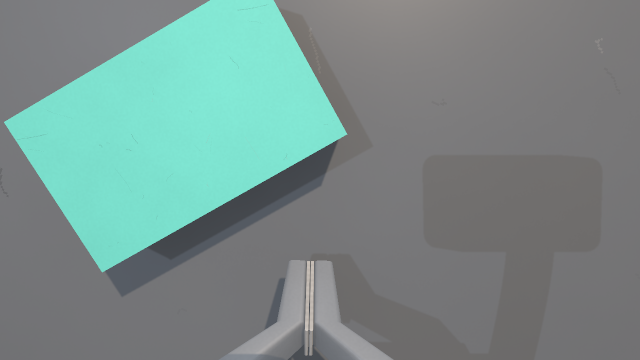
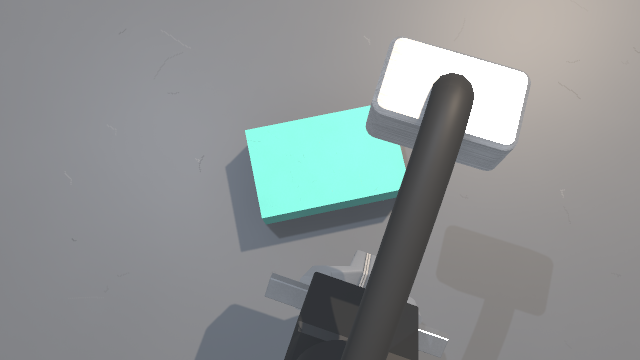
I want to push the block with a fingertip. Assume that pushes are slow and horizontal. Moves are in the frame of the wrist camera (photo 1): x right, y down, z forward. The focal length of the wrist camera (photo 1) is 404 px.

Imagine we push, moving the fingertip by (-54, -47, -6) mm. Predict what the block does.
It slides, and turns clockwise by about 35° (seen from above).

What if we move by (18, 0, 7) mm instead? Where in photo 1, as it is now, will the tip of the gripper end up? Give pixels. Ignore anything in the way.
(361, 269)

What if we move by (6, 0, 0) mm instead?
(326, 273)

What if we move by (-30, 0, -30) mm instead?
(191, 300)

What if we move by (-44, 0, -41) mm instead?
(113, 315)
